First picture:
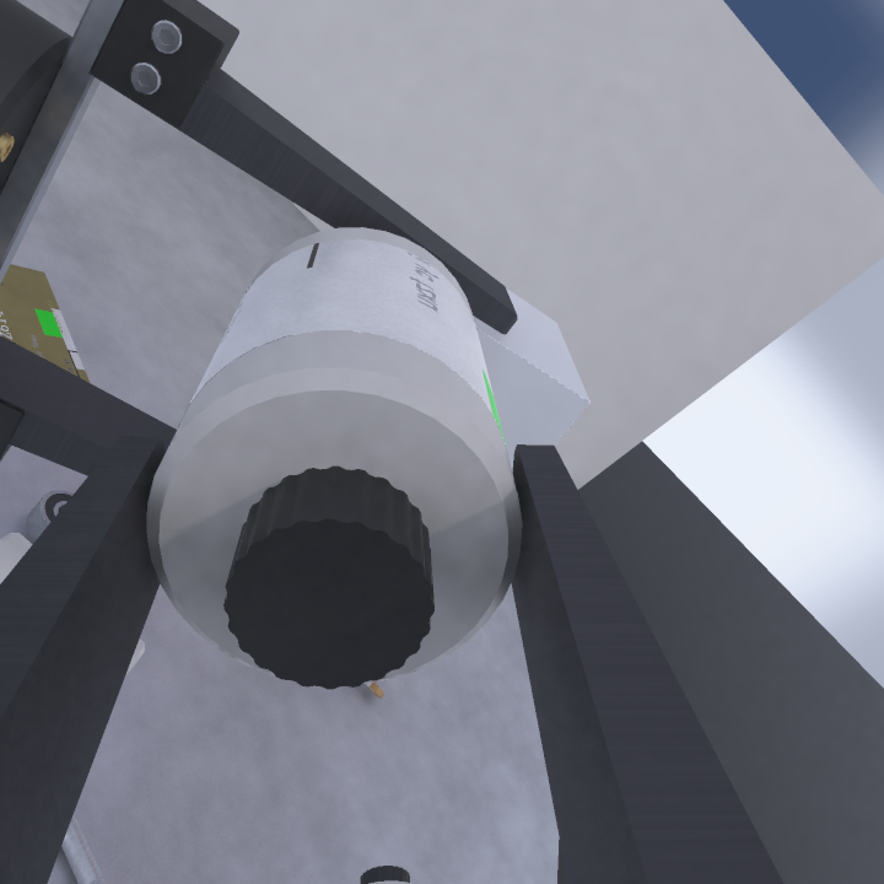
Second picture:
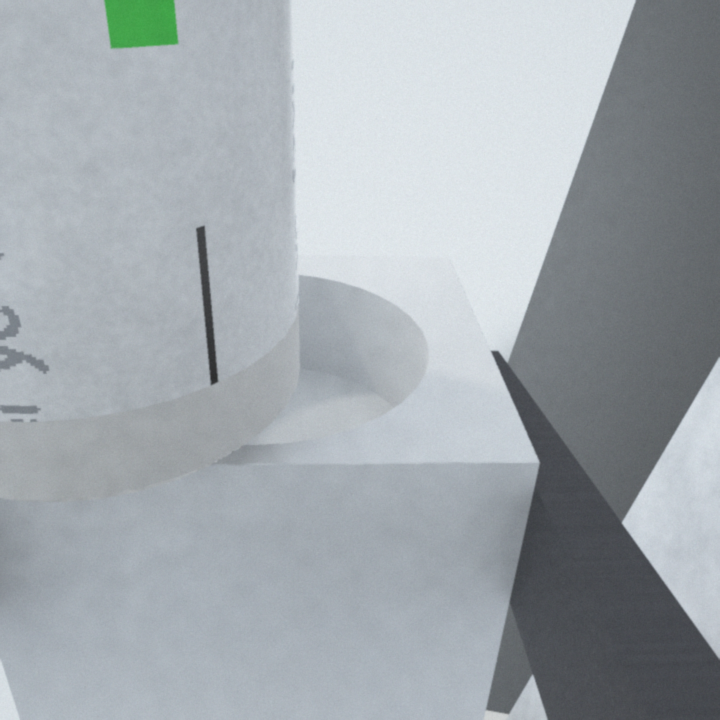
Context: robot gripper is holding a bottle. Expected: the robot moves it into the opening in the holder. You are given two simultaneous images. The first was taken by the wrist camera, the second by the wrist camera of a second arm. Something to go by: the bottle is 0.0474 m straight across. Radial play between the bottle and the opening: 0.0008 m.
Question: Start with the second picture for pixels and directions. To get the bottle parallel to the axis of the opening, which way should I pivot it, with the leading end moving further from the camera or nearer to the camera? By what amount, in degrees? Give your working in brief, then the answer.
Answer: If it were straight, the bottle would be seen about 58° from end-on
It's seen about 59° from end-on
Its back end leans 59 - 58 = 1° further from the camera, so its leading end points nearer to the camera
So: 1° further
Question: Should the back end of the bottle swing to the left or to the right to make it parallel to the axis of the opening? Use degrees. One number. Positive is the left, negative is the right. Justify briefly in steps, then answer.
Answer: Leading end at (109, 385)
30 mm back along its center line: (66, 141)
If it were straight, that would be at (71, 142)
The difference has a component of 5.7 px to the left
At about 10.21 px/mm, that's 5.7 / 10.21 = 0.6 mm
Its back end leans asin(0.6 / 30) = 1° that way, so its leading end points to the right
So: -1
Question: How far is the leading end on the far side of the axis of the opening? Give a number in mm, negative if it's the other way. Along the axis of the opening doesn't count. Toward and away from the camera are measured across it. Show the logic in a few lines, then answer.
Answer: The second picture: leading end at (109, 385), opening at (261, 342)
The first picture: leading end at (357, 344), opening at (371, 443)
Let g be the gap along the axis, d the offset away from the second picture's camera, and s the offset to the right in the second picture
s ≈ -20.4 mm
In the second picture it looks -4.9 mm out along the axis: 0.87 g + 0.49 d + 0.05 s = -4.9
In the first picture it looks -4.7 mm across the axis (right is positive): 0.95 d - 0.32 s = -4.7
Solving: g = 2.2 mm, d = -11.8 mm
So: -11.8
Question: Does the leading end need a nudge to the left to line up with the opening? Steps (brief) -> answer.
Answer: Leading end at (109, 385), opening at (261, 342)
Gap along the axis ≈ 2.3 mm
Pushed straight in, it lands at (111, 400)
Its miss has a component of 153.5 px to the left
Scale that way ≈ 7.54 px/mm
Offset = 153.5 / 7.54 = 20.4 mm
So: no
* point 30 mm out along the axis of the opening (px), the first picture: (365, 518)
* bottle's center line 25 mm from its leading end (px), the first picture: (352, 393)
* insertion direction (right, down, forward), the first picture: [-0.03, -0.45, 0.89]
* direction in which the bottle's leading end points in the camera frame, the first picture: [-0.05, -0.44, 0.89]
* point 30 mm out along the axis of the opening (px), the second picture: (256, 133)
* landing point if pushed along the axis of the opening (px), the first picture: (357, 340)
